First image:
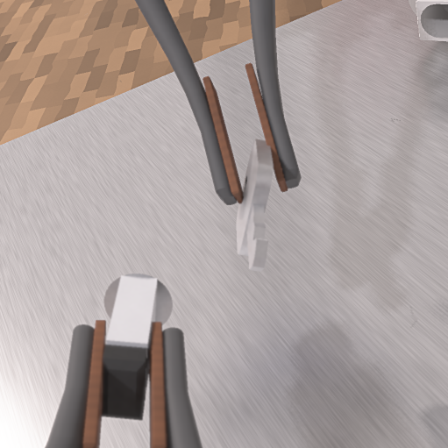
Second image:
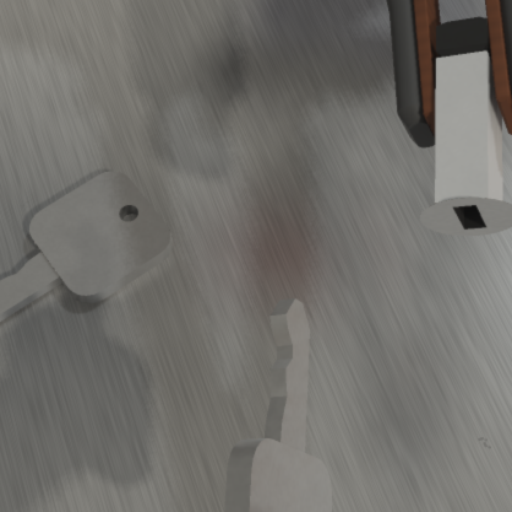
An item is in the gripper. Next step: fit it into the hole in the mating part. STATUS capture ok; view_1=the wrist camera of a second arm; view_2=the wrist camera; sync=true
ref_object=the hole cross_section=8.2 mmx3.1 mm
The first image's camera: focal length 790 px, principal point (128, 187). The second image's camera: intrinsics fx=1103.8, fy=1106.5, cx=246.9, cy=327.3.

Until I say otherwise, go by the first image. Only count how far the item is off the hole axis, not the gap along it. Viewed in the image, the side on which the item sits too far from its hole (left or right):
Right
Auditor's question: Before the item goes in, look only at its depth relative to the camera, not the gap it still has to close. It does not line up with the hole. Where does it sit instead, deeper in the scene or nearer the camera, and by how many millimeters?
Nearer the camera, 4.1 mm
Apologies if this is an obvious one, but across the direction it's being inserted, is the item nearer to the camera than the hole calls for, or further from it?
nearer
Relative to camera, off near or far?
Near
